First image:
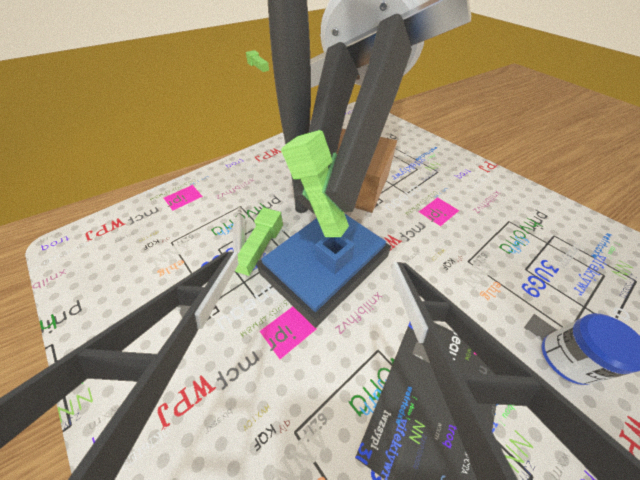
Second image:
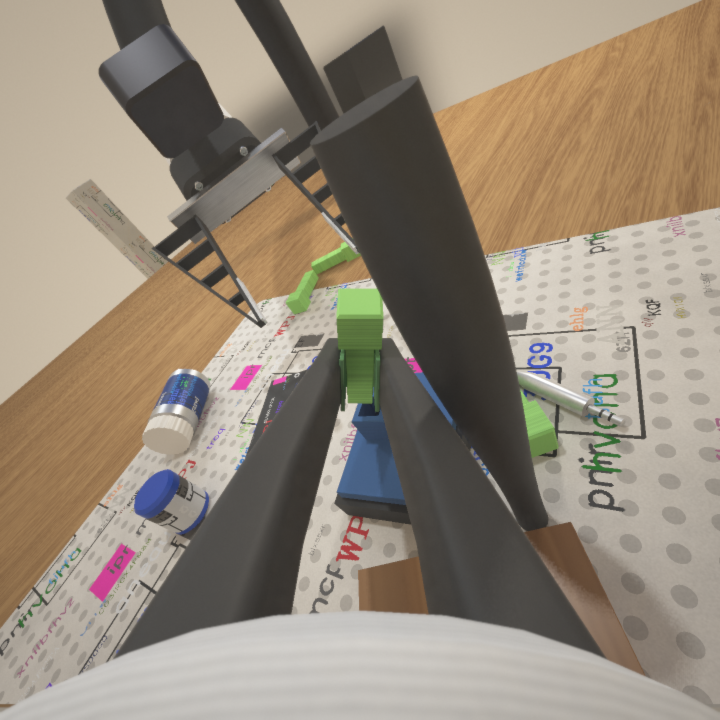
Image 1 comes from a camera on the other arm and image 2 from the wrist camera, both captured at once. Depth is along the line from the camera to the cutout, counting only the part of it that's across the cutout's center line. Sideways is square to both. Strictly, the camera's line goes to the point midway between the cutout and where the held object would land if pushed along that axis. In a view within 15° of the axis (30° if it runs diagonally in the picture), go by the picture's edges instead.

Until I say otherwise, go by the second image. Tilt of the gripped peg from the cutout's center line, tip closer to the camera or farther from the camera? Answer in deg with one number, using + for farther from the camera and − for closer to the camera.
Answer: +20

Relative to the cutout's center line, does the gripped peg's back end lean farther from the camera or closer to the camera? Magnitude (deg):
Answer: Closer, 20°

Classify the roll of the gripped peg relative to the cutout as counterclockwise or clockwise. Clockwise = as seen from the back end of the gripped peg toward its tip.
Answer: Counterclockwise

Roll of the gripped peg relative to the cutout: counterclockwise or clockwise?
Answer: Counterclockwise

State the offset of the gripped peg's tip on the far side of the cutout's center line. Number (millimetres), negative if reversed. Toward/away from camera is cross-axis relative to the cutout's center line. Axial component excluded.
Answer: -1

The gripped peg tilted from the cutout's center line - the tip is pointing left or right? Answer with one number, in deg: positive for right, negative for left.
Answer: -20

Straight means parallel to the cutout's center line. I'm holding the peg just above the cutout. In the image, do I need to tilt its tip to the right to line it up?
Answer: Yes
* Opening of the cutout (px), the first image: (335, 243)
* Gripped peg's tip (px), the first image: (336, 231)
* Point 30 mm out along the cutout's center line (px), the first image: (337, 208)
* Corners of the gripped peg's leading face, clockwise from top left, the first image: (333, 225), (349, 225), (340, 237), (324, 236)
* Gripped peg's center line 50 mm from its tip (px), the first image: (304, 147)
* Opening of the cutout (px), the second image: (371, 406)
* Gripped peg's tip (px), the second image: (359, 393)
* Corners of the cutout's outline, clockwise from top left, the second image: (364, 397), (384, 396), (378, 415), (357, 416)
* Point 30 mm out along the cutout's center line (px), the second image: (340, 365)
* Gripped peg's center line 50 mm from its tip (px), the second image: (359, 310)
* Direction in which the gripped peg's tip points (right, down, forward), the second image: [0.00, 0.65, 0.76]
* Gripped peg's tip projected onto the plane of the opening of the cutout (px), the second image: (370, 407)
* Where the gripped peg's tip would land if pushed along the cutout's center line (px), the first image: (335, 243)
